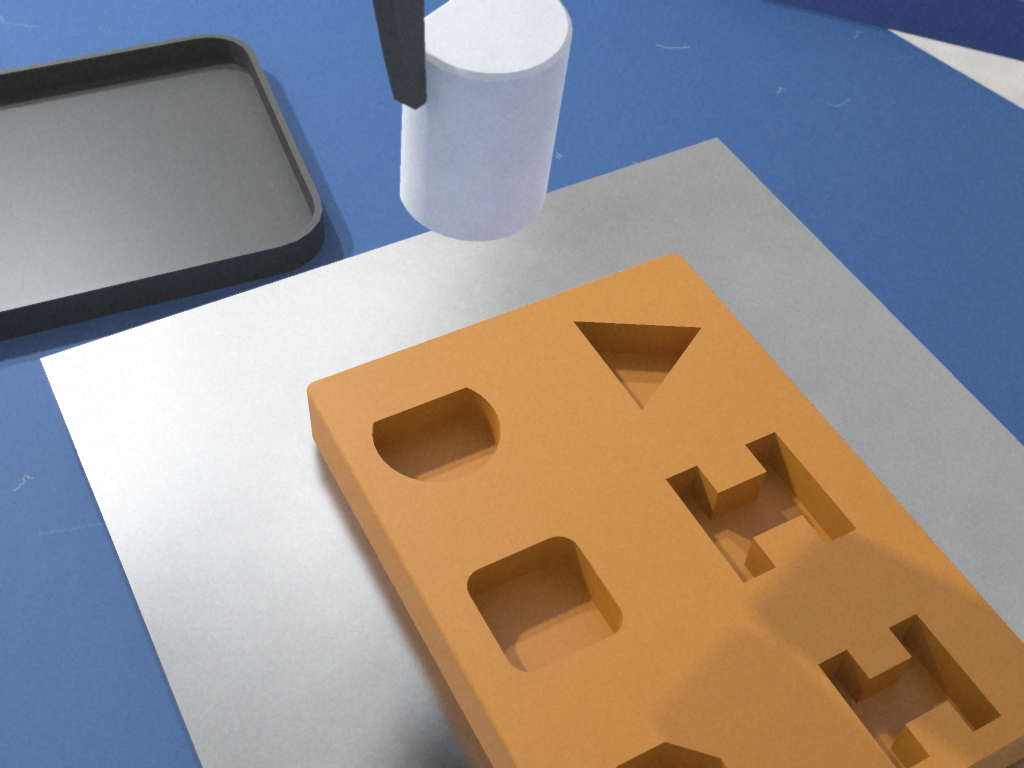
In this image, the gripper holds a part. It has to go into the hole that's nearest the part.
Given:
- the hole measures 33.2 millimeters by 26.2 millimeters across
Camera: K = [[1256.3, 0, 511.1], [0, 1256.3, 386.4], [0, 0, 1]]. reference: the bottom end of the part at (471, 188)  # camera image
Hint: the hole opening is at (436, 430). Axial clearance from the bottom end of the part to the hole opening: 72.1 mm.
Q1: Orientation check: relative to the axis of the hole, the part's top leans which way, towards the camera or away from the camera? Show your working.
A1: If it were straight, the part would be seen about 50° from end-on
It's seen about 44° from end-on
Its top leans 50 - 44 = 6° towards the camera, so its bottom points away from the camera
So: towards
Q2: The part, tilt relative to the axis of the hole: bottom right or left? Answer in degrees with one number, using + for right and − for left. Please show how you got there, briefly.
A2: Bottom at (471, 188)
30 mm back along its center line: (481, 84)
If it were straight, that would be at (474, 74)
The difference has a component of 7.3 px right
At about 4.96 px/mm, that's 7.3 / 4.96 = 1.5 mm
Its top leans asin(1.5 / 30) = 3° that way, so its bottom points left
So: -3
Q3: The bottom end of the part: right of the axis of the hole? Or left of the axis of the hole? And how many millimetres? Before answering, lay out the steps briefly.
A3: Bottom at (471, 188), hole at (436, 430)
Gap along the axis ≈ 72.1 mm
Pushed straight in, it lands at (467, 399)
Its miss has a component of 30.1 px right
Scale that way ≈ 3.83 px/mm
Offset = 30.1 / 3.83 = 7.9 mm
So: 7.9 mm right
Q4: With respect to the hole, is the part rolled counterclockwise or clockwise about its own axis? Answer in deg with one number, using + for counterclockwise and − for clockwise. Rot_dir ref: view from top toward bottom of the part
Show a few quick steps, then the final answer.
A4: Across its bottom, its midline runs from (432, 161) to (512, 216)
Matched to the hole, that would run from (448, 153) to (496, 225)
So it's rolled about 22° counterclockwise
So: 22
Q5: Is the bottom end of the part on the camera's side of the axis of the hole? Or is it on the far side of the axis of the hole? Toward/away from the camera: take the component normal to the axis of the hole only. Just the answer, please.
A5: far side
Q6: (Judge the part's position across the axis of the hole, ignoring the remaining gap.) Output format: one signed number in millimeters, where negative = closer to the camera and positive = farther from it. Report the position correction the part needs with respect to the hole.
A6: -10.5
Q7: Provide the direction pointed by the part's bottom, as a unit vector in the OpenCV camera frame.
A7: [-0.09, 0.57, 0.82]
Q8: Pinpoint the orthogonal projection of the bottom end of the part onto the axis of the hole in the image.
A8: (435, 220)
